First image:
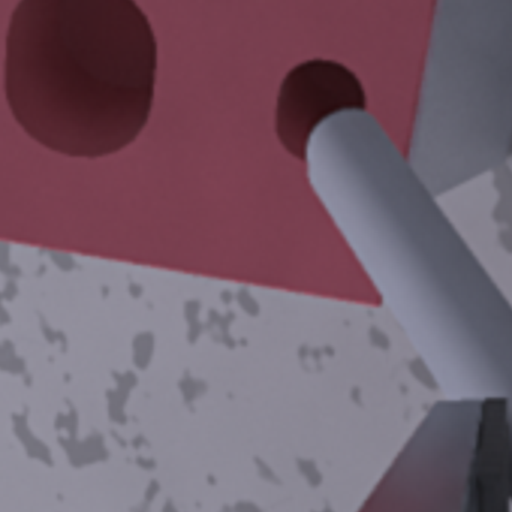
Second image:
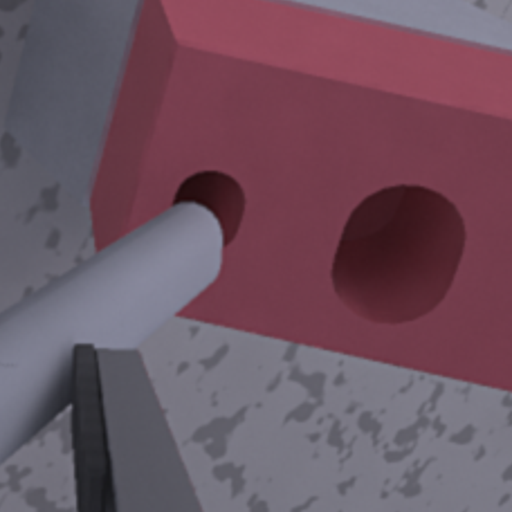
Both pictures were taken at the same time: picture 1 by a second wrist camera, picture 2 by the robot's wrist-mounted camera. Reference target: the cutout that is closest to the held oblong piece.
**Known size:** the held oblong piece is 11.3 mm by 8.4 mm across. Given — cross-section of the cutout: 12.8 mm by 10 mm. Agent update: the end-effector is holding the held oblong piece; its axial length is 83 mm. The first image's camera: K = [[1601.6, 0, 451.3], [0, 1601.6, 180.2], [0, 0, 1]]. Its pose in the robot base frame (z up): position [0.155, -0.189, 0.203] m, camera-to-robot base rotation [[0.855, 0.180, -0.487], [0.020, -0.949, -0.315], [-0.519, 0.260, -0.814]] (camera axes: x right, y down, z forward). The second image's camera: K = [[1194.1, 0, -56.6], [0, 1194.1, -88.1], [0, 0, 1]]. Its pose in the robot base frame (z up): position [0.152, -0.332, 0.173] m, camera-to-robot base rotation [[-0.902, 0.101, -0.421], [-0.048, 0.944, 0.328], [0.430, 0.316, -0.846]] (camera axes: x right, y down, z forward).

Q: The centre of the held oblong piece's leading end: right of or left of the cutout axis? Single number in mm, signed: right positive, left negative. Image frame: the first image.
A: 4

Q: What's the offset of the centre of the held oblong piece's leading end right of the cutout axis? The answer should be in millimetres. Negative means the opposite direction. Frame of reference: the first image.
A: 4

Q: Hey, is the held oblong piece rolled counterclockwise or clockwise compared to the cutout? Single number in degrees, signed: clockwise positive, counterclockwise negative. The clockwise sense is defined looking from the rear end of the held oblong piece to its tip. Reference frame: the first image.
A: -13

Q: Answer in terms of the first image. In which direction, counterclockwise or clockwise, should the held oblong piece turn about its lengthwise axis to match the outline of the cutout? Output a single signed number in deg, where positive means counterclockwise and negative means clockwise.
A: -13

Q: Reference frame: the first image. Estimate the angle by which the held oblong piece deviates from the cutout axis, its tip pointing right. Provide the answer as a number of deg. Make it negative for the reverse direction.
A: -29

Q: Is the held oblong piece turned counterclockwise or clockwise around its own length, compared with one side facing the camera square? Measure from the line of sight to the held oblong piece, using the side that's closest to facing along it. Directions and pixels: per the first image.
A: clockwise

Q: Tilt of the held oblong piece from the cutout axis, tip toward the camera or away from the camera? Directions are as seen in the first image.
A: toward
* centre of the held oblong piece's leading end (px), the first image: [344, 153]
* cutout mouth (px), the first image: [320, 112]
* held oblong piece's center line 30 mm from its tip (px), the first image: [460, 324]
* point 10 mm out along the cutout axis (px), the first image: [309, 145]
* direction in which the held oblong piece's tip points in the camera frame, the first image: [-0.41, -0.55, 0.73]
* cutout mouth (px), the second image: [206, 212]
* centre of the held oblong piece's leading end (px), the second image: [190, 245]
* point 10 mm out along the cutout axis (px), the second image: [218, 248]
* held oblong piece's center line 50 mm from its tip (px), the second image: [28, 364]
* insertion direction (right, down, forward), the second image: [0.06, -0.24, 0.97]
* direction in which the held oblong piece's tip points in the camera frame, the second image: [0.49, 0.02, 0.87]
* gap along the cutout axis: 11 mm
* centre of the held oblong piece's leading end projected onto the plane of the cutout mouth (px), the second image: [179, 206]
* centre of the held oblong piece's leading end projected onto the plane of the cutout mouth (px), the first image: [354, 117]

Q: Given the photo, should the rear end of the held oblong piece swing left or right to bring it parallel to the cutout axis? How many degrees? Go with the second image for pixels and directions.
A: right, 20°
